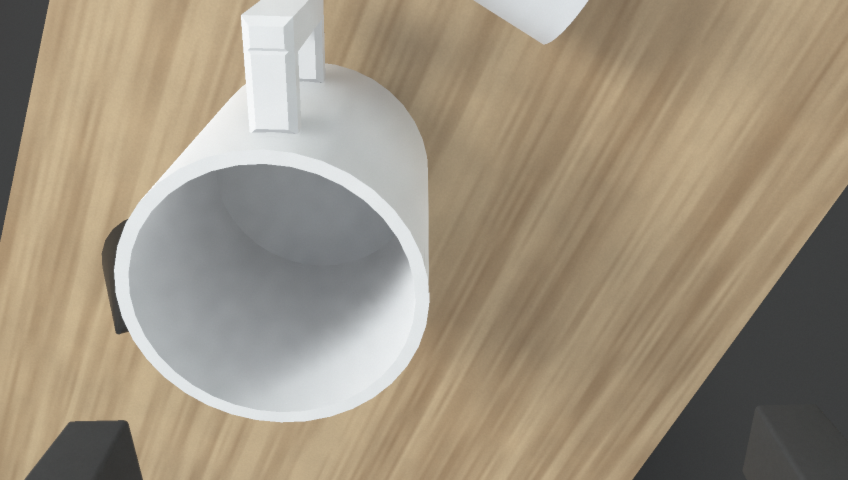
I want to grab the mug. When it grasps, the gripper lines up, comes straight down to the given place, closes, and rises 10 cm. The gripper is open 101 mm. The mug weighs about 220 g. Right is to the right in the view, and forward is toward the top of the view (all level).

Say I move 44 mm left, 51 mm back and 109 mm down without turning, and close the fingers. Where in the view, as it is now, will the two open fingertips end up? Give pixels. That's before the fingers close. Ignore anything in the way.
[145, 341] and [454, 334]

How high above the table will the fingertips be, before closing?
48 mm

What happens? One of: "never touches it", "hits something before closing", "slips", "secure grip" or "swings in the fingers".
slips

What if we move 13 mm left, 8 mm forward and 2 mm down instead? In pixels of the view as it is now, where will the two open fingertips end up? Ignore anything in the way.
[53, 409] and [671, 395]

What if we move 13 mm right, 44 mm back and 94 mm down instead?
[309, 351] and [641, 342]

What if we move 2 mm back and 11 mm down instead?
[159, 419] and [722, 406]
